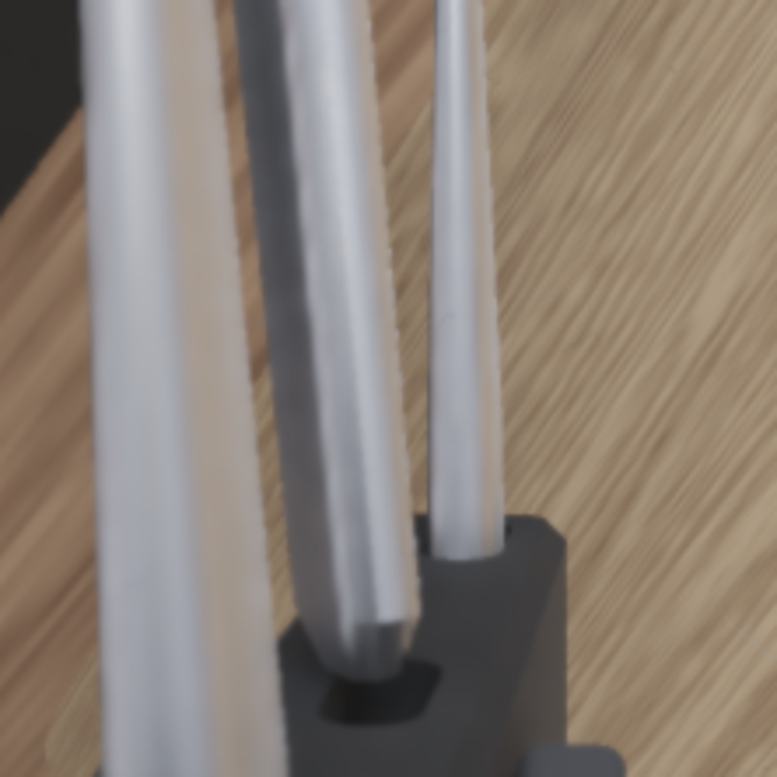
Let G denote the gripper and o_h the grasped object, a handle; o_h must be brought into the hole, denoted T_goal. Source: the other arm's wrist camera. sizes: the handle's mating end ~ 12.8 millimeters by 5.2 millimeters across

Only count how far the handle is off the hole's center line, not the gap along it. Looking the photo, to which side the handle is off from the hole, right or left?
Left

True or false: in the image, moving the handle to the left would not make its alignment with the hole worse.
False

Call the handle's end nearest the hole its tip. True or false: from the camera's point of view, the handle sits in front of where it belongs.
False

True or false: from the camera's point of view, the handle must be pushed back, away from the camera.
False

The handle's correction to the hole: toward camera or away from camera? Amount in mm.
Toward camera, 2.8 mm.

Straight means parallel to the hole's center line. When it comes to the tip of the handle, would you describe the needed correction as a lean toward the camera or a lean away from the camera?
Away

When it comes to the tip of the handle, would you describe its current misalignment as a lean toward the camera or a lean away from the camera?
Toward

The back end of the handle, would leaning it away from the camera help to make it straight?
No

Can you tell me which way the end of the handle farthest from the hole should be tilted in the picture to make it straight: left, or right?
Right

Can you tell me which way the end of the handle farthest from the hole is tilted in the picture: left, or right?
Left

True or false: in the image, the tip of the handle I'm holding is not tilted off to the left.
True
